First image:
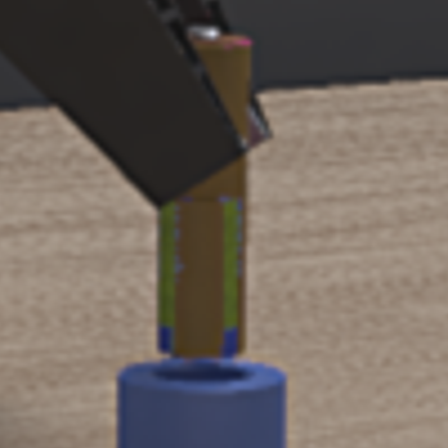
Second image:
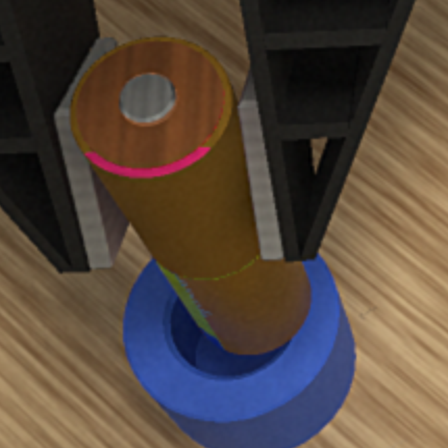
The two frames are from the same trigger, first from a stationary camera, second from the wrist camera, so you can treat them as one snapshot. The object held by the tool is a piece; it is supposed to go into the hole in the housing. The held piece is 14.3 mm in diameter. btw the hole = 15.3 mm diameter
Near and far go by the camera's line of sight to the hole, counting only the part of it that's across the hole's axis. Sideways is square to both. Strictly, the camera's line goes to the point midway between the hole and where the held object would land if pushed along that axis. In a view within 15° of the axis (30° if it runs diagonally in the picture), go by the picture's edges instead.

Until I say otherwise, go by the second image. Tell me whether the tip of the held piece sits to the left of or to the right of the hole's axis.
right
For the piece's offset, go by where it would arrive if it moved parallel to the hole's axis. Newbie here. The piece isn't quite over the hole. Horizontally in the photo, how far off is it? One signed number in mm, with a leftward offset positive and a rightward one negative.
-3 mm
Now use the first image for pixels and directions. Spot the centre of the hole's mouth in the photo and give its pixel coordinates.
[202, 373]
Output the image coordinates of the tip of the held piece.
[200, 352]
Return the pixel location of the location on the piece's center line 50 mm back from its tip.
[204, 38]
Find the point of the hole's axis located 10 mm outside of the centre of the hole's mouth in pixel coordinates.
[202, 310]
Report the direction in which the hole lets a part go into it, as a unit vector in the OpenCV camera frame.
[-0.01, 0.99, 0.12]
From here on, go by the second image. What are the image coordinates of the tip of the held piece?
[253, 300]
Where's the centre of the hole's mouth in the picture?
[230, 315]
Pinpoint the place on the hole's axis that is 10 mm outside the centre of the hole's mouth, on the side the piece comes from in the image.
[214, 287]
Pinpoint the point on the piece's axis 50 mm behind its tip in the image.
[150, 103]
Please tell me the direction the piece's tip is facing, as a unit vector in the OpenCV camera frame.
[-0.01, 0.42, 0.91]
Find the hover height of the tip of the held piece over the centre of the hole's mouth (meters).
0.003 m
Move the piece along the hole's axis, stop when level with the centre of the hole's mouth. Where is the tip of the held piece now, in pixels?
[257, 307]
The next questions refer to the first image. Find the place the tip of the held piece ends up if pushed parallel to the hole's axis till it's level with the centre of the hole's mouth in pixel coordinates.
[200, 369]
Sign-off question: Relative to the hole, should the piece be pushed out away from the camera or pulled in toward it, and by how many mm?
In toward the camera, 3 mm
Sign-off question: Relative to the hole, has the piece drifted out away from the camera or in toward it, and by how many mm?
Out away from the camera, 3 mm
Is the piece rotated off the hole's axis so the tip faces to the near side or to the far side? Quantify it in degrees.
0°
